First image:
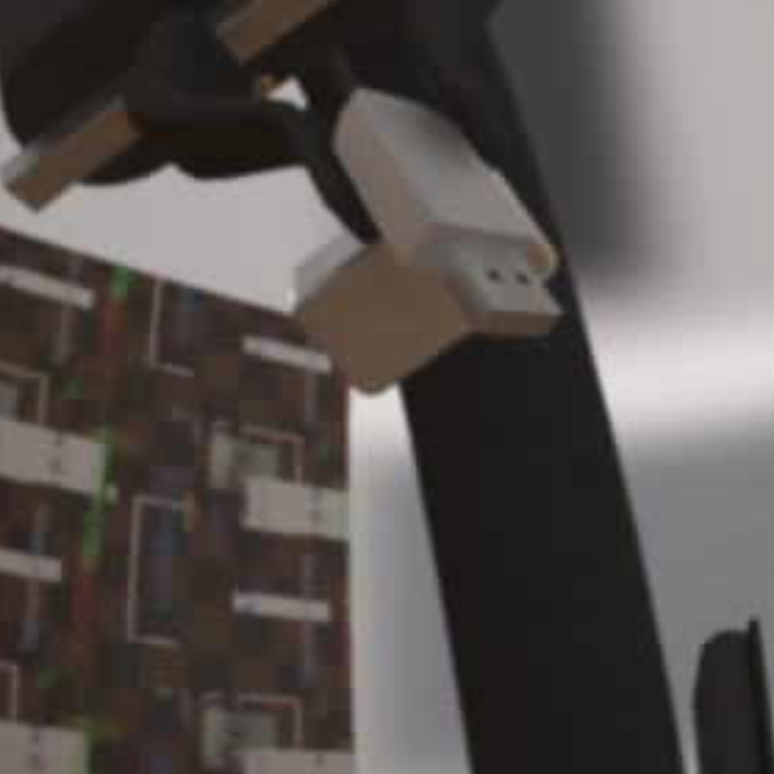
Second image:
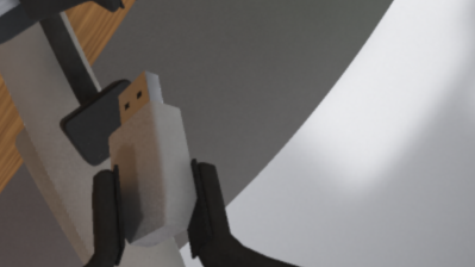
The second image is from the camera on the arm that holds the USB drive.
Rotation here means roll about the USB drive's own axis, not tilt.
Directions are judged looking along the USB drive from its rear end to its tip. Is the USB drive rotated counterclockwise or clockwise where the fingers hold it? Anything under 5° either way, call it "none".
clockwise

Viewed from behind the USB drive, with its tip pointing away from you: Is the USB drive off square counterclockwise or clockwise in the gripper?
clockwise

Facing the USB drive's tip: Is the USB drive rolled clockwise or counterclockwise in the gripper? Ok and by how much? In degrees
counterclockwise, 30°

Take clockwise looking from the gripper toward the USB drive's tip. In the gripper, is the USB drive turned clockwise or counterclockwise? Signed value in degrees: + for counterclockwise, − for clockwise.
-30
